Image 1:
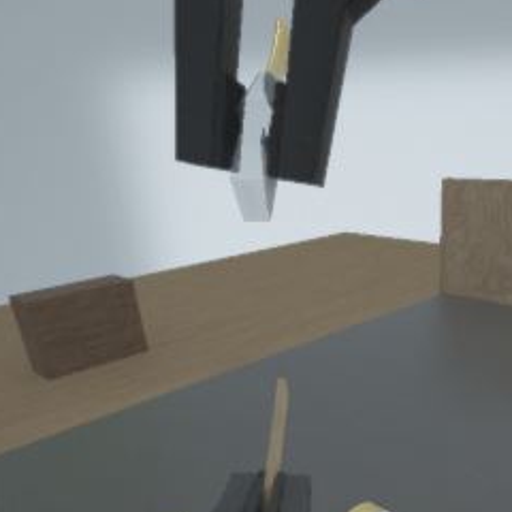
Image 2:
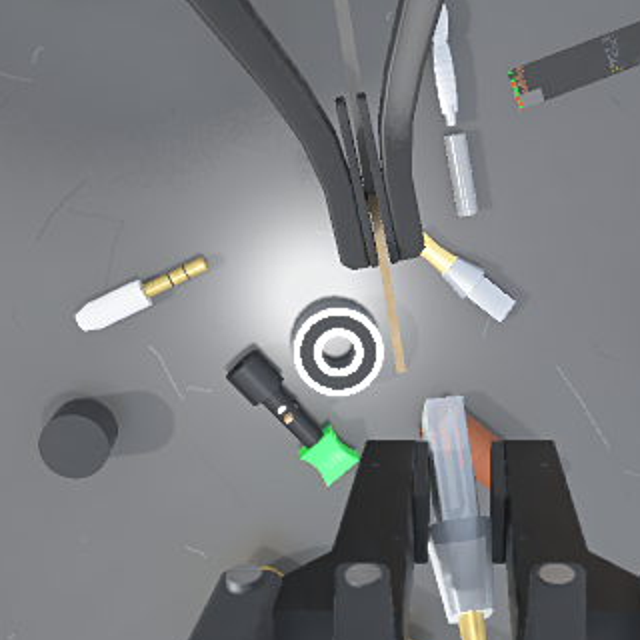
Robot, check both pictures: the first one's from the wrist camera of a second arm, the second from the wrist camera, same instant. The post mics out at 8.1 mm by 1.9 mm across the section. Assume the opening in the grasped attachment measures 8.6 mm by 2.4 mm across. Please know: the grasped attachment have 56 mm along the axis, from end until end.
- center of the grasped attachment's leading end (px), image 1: (250, 201)
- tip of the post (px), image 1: (283, 386)
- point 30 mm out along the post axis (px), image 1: (294, 297)
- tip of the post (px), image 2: (400, 366)
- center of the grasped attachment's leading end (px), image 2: (441, 409)
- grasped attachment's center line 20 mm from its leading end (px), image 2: (457, 522)
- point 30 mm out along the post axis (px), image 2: (422, 503)
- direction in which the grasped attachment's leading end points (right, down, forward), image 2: [-0.14, -0.95, 0.30]
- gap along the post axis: 22 mm
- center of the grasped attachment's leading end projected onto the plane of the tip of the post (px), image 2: (420, 290)
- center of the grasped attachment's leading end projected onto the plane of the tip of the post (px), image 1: (236, 277)
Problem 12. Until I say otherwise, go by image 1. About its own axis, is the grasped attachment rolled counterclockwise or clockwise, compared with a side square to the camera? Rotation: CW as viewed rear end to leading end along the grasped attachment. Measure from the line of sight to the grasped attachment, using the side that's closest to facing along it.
clockwise
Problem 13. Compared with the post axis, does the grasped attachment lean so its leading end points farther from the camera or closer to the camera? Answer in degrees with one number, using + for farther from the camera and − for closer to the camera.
5
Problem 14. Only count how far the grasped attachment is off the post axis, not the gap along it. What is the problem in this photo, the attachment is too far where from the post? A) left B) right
A
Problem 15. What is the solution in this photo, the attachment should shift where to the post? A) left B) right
B
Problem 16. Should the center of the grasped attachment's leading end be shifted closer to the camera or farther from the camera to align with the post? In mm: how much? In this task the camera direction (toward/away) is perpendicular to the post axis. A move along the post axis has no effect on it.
37 mm farther
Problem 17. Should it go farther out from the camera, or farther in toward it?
Farther out from the camera, 37 mm.
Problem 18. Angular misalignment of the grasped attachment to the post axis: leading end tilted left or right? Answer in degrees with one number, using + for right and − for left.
-1
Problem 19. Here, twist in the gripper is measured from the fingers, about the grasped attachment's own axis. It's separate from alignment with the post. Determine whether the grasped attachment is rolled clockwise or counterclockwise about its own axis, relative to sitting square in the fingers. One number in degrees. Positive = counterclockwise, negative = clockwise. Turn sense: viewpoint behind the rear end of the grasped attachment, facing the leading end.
-5
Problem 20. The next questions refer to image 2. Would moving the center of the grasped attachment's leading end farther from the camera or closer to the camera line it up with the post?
farther
